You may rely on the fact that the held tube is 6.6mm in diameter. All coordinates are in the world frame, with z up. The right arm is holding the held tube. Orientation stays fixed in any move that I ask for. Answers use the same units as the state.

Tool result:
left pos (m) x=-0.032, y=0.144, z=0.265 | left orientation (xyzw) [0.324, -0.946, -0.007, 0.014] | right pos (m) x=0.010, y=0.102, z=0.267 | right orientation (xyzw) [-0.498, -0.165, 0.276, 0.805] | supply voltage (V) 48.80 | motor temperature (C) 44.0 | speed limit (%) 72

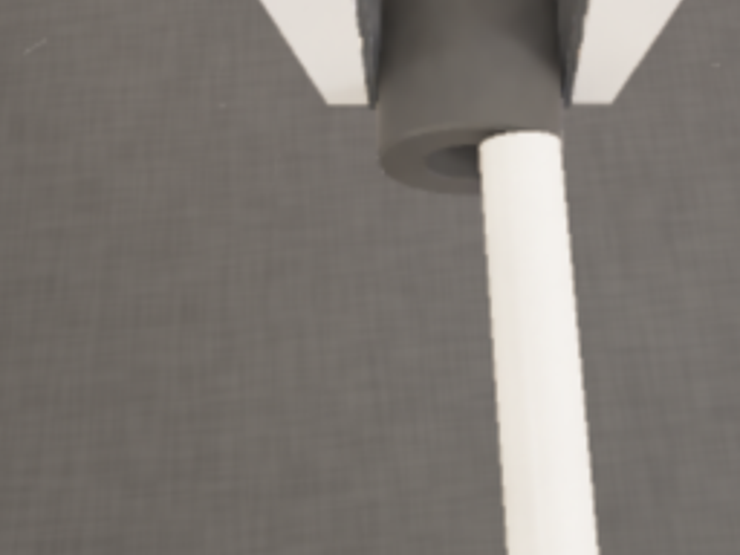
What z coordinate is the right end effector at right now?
0.267 m

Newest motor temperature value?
44.0 C
